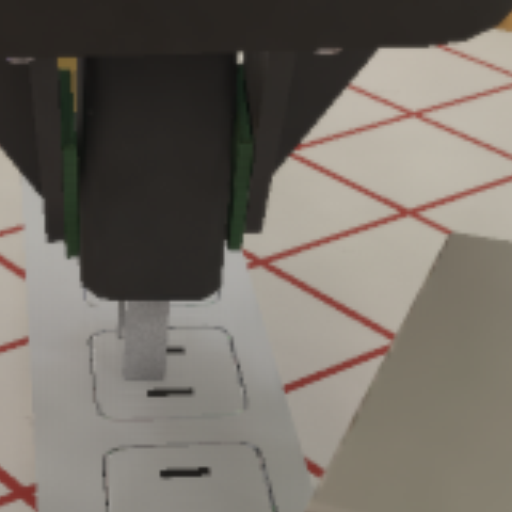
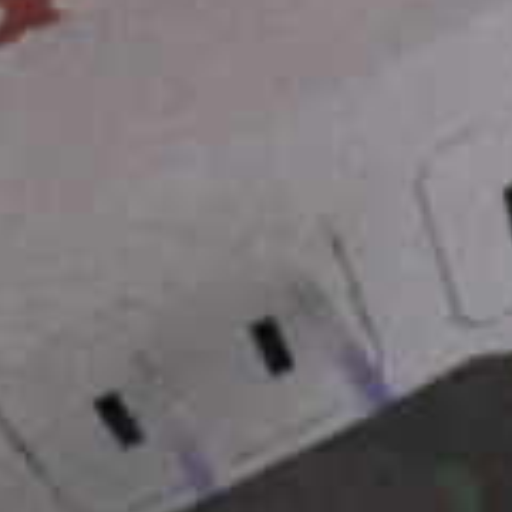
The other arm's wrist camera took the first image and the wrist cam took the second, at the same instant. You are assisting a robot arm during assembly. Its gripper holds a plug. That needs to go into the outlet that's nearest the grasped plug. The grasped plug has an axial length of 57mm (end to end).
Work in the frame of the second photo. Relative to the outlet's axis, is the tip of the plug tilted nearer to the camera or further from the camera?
nearer

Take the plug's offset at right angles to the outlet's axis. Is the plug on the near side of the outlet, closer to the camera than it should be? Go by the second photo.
Yes

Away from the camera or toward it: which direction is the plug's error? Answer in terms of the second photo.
Toward the camera.

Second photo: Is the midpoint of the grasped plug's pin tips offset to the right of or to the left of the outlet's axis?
right

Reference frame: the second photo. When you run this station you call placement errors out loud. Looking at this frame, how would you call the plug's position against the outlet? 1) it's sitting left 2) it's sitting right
2

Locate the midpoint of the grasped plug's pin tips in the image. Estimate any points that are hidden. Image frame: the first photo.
(140, 357)

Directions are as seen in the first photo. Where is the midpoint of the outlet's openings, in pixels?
(166, 371)

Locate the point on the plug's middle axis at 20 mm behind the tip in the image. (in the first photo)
(145, 237)

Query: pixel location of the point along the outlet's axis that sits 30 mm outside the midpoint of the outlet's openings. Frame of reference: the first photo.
(166, 185)

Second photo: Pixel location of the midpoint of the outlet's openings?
(196, 384)

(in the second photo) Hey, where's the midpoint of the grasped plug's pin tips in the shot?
(229, 336)

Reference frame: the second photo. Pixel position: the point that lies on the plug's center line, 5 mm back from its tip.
(257, 384)

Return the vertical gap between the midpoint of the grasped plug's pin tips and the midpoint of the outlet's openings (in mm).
0.3

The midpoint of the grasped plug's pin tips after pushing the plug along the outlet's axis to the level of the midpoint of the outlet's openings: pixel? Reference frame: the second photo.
(227, 333)

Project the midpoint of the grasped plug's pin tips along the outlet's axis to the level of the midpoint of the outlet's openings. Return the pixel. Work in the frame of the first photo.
(140, 359)
